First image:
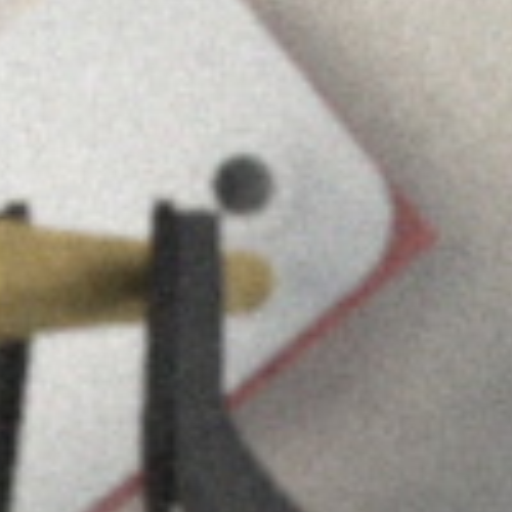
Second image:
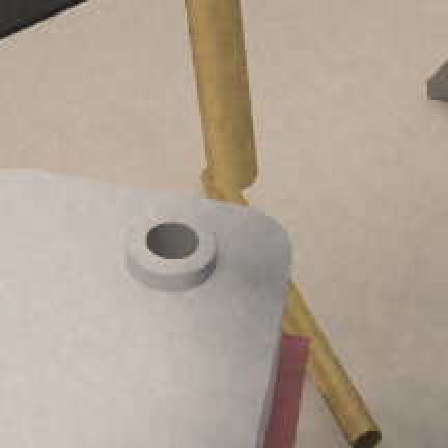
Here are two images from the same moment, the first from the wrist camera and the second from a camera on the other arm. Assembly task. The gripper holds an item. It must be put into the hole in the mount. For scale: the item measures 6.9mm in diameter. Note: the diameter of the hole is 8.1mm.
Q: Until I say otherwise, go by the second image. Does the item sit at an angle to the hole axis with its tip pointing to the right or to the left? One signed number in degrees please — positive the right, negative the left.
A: 8.7
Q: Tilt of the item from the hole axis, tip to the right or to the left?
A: right
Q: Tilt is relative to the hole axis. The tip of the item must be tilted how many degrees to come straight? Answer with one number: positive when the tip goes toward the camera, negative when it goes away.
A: +7.7°
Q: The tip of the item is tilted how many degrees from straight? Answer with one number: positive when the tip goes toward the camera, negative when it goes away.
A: -7.7°
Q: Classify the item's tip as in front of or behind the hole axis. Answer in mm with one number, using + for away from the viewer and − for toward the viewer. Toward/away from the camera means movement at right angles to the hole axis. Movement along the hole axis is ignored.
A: -8.3
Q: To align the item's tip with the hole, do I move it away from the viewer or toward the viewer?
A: away
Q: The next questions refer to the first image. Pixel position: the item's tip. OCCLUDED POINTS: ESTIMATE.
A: (242, 282)
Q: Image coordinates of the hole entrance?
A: (243, 185)
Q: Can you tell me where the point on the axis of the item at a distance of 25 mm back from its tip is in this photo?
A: (190, 281)
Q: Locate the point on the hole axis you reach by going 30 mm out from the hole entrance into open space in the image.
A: (244, 170)
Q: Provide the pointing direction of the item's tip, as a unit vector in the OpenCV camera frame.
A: [0.15, 0.25, 0.96]
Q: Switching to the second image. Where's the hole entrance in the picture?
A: (172, 240)
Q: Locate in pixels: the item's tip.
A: (233, 172)
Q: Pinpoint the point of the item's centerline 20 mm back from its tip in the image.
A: (221, 73)
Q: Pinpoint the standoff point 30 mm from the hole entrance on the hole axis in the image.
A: (183, 88)
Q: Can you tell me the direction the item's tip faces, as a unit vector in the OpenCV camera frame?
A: [0.04, 0.67, 0.74]
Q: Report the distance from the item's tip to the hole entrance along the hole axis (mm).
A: 22.3
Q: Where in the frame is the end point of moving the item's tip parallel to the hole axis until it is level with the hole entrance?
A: (221, 284)
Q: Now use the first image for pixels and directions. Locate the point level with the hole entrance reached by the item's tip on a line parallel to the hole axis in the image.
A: (241, 280)
